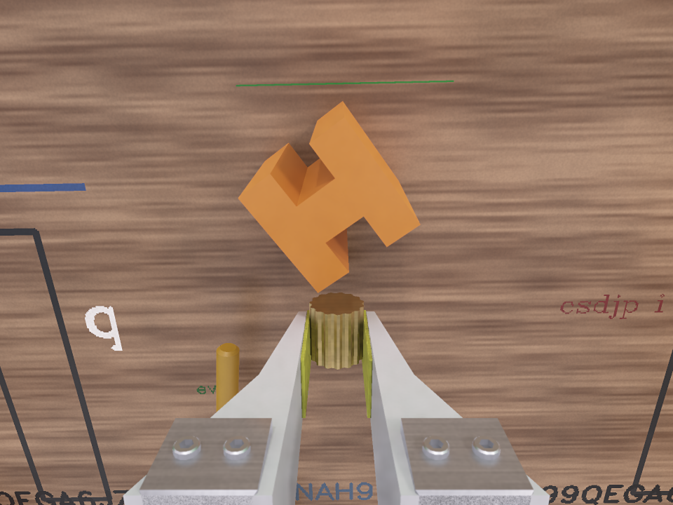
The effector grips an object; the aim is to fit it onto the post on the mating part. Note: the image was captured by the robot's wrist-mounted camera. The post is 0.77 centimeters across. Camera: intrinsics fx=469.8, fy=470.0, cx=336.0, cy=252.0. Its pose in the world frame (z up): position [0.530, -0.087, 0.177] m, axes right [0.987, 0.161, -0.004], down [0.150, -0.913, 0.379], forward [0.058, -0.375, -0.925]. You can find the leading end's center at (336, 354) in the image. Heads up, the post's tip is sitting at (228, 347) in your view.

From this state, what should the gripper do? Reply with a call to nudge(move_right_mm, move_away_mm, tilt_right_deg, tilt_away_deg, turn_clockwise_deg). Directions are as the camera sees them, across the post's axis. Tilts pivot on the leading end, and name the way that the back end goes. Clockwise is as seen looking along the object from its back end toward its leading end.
nudge(-35.2, 13.5, 5, -5, 0)
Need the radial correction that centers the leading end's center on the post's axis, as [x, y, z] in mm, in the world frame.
[-36.1, -2.3, -10.7]
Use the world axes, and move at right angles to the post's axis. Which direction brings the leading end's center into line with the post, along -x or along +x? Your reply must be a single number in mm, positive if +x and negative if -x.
-36.1
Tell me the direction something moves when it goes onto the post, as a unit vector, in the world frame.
[0.06, -1.00, 0.00]
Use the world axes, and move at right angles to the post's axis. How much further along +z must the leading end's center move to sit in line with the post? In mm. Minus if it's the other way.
-10.7
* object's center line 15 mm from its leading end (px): (336, 311)
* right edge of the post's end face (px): (236, 347)
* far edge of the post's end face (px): (229, 342)
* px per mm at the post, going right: 3.0
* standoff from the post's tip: 8.0 mm
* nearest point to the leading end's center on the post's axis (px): (228, 326)
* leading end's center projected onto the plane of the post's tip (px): (334, 376)
